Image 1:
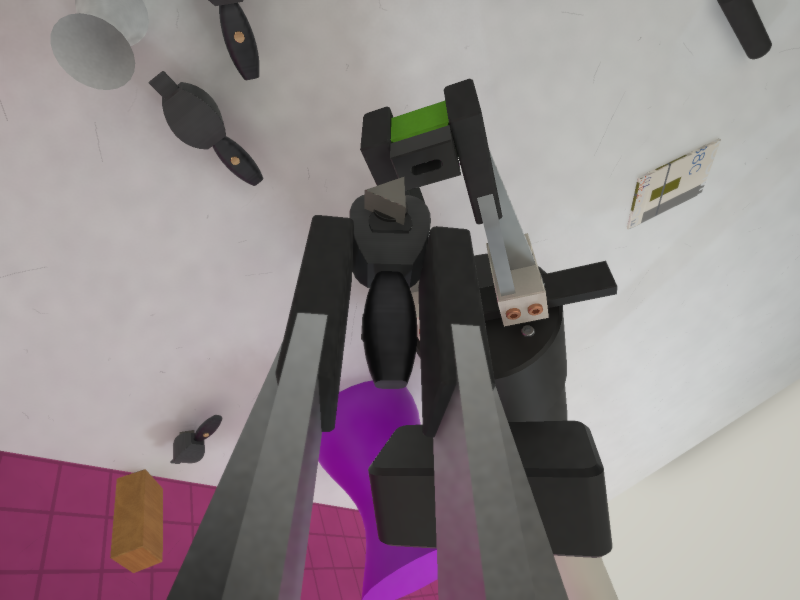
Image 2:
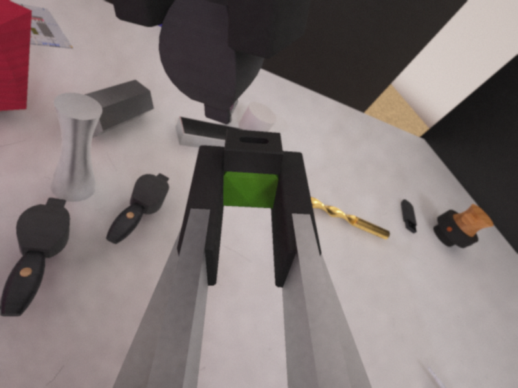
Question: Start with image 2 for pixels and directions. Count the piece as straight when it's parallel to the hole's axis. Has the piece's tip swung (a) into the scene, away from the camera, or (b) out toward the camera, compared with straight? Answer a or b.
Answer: a

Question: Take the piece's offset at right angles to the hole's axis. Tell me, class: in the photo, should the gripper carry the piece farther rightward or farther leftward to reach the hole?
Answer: It should carry it farther rightward.

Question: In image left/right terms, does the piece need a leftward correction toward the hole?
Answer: No

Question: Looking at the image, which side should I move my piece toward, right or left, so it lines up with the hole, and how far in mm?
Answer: Right, 10.1 mm

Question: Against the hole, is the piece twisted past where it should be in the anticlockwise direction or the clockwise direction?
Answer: clockwise

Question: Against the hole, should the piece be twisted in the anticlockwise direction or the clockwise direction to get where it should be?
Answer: anticlockwise

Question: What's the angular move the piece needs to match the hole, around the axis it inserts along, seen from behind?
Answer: 22.9 degrees counterclockwise
